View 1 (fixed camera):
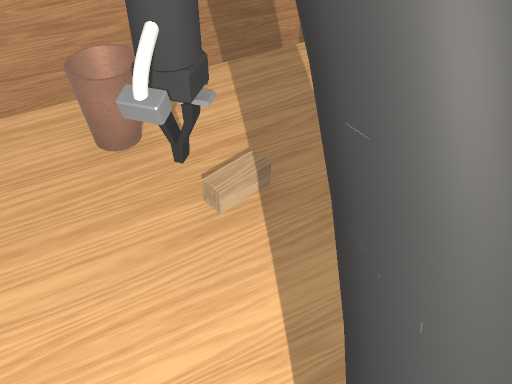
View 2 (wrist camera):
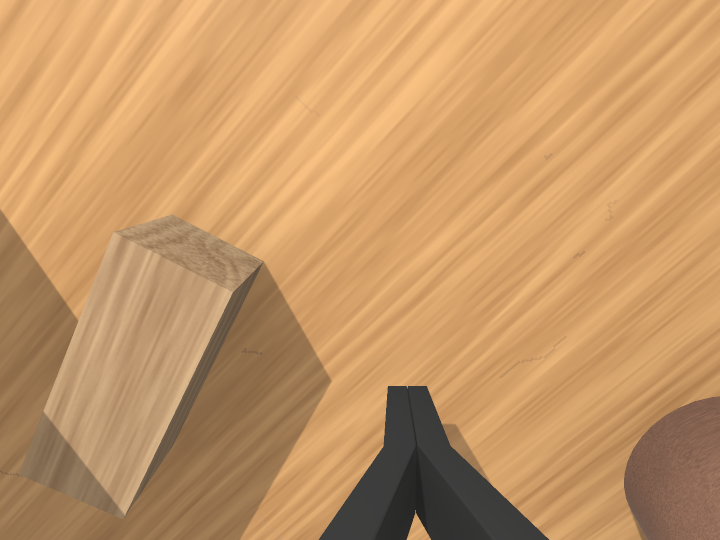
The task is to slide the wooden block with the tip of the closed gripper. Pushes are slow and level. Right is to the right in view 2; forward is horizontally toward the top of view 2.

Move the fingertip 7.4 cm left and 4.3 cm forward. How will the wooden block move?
It slides, and turns counterclockwise by about 45° (seen from above).

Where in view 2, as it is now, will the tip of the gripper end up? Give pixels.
[129, 267]

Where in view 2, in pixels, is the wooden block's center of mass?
[148, 361]

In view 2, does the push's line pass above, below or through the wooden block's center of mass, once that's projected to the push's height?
Above it
